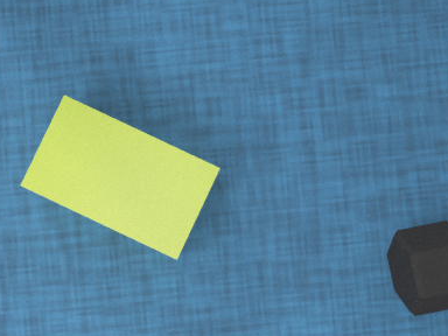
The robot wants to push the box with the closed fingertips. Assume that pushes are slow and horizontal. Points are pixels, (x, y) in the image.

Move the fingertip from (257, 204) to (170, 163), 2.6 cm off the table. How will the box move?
It slides, and turns counterclockwise by about 10° (seen from above).
